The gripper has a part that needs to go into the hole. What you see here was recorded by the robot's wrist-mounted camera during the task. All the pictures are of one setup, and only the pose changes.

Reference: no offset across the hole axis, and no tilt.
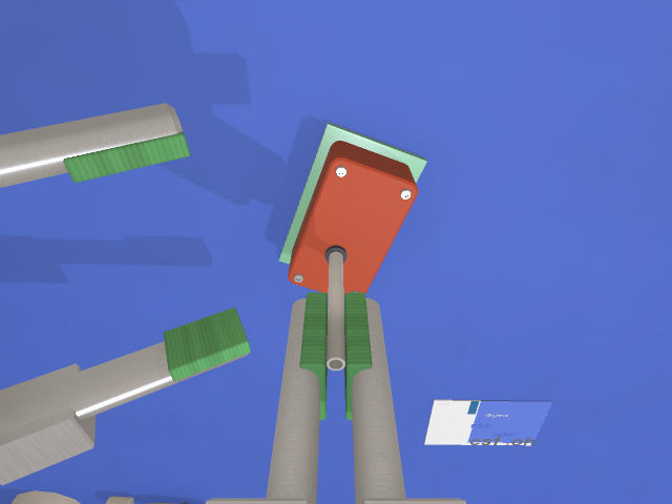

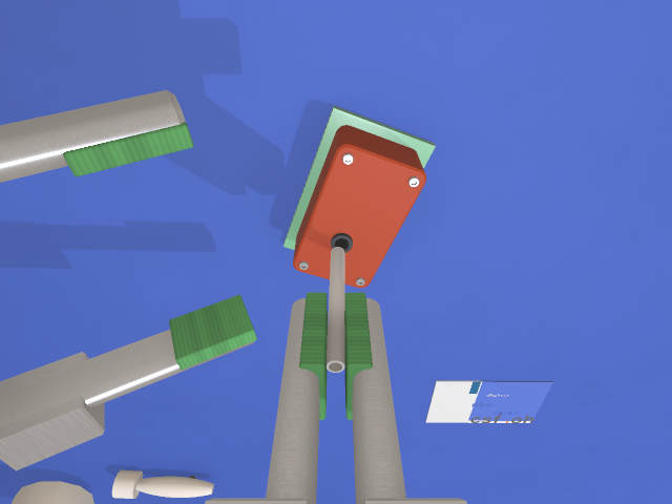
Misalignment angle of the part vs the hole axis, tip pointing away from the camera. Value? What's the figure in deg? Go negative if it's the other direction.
0

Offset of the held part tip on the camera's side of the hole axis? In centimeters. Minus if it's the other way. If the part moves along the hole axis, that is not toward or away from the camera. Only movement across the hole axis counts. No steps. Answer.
-0.33
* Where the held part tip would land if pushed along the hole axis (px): [337, 250]

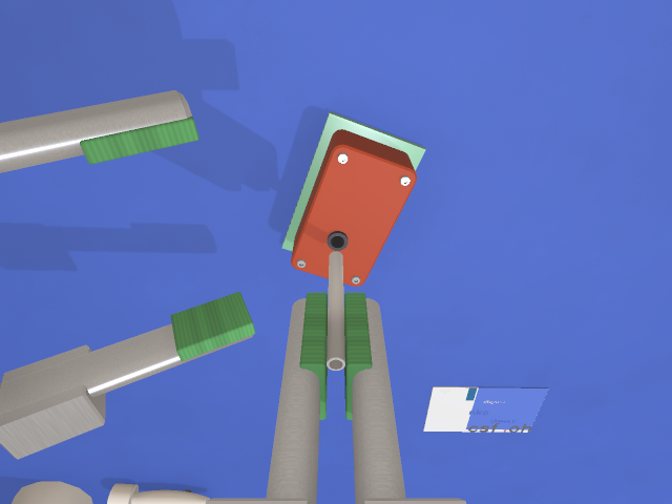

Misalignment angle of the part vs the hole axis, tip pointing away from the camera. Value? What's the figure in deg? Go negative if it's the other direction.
0

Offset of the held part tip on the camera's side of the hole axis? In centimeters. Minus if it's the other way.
-0.23
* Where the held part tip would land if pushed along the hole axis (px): [336, 246]
